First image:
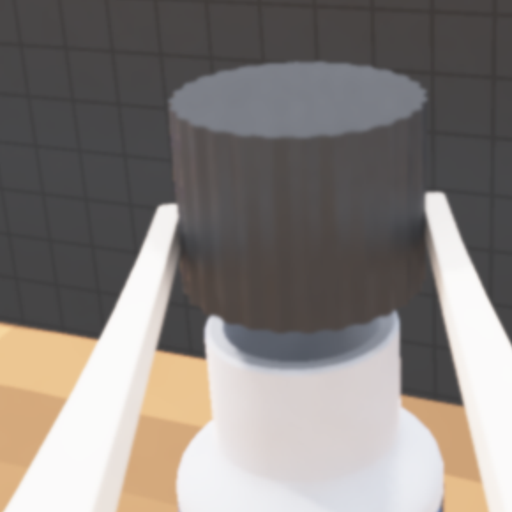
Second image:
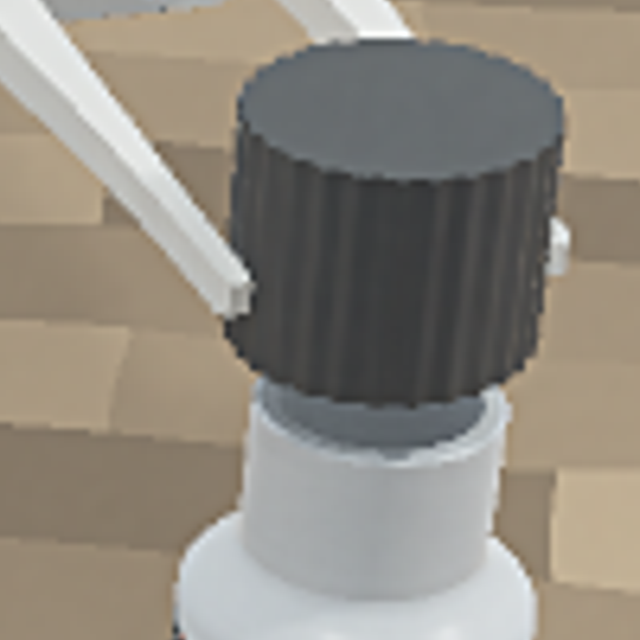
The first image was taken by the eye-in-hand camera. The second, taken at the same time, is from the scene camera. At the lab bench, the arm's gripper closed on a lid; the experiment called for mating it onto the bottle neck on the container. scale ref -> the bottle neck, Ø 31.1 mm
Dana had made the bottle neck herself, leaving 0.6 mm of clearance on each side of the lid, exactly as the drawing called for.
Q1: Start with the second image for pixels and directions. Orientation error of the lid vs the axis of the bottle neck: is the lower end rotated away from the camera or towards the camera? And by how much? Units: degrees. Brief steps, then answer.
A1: Lower end at (379, 329)
20 mm back along its center line: (394, 178)
If it were straight, that would be at (397, 177)
The difference has a component of 0.8 px towards the camera
At about 3.79 px/mm, that's 0.8 / 3.79 = 0.2 mm
Its back end leans asin(0.2 / 20) = 1° that way, so its lower end points away from the camera
=> 1° away
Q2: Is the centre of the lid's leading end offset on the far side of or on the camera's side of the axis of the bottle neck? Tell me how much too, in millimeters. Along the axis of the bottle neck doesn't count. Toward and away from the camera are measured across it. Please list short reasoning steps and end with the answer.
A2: The second image: lower end at (379, 329), bottle neck at (380, 397)
The first image: lower end at (304, 273), bottle neck at (301, 320)
Let g be the gap along the axis, d the offset away from the second image's camera, and s the offset to the right in the second image
s ≈ -1.1 mm
In the second image it looks 8.1 mm out along the axis: 0.88 g + 0.48 d = 8.1
In the first image it looks 7.3 mm out along the axis: 0.88 g - 0.43 d + 0.22 s = 7.3
Solving: g = 8.9 mm, d = 0.6 mm
=> 0.6 mm to the far side
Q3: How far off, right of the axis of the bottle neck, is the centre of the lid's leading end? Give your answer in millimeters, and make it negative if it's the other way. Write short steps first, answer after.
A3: Lower end at (379, 329), bottle neck at (380, 397)
Gap along the axis ≈ 8.9 mm
Pushed straight on, it lands at (371, 394)
Its miss has a component of 9.5 px left
Scale that way ≈ 8.28 px/mm
Offset = 9.5 / 8.28 = 1.1 mm
=> -1.1
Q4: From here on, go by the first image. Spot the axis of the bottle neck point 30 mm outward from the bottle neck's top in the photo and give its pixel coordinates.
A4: (291, 145)
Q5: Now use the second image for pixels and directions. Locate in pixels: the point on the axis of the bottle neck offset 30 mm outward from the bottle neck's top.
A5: (408, 172)
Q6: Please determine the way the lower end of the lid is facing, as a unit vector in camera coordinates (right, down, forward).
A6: [0.02, 0.78, 0.63]
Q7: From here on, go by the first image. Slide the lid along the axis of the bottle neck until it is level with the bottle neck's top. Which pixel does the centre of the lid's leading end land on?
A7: (306, 323)
